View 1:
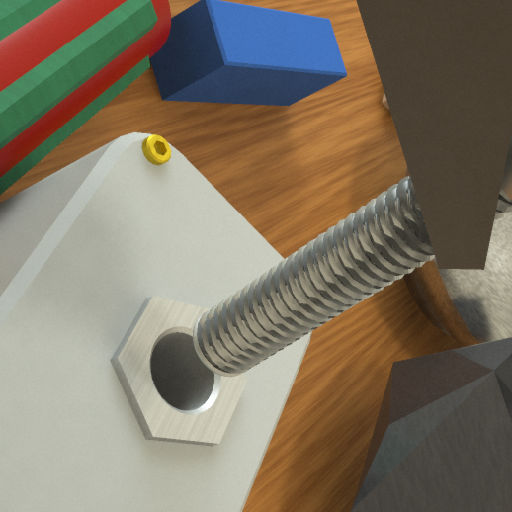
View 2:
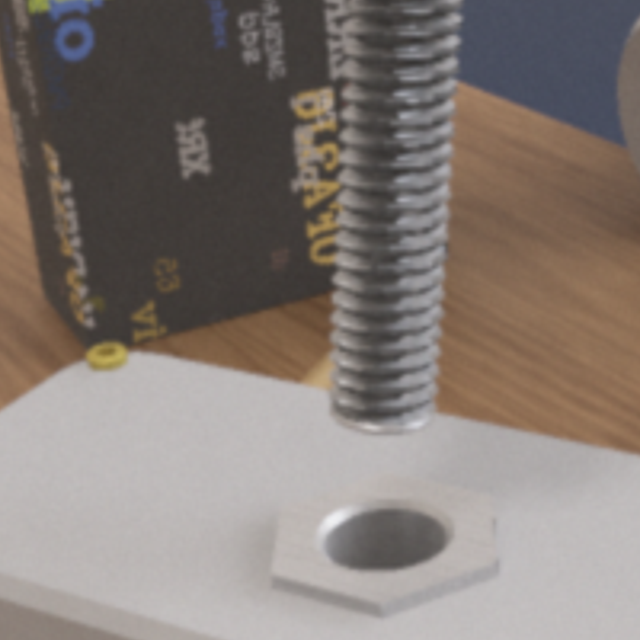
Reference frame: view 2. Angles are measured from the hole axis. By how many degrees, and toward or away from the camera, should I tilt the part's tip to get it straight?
5 degrees, away from the camera.
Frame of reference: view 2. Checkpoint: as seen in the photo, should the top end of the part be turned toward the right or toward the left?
left
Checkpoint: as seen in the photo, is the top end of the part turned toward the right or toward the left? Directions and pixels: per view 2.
right
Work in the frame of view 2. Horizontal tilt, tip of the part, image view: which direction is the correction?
Right
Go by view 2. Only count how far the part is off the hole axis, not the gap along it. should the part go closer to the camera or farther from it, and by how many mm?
closer to the camera, 3.1 mm
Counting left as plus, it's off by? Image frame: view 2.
-0.7 mm
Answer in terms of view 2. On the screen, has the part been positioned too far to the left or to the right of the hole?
It has been positioned too far to the right.
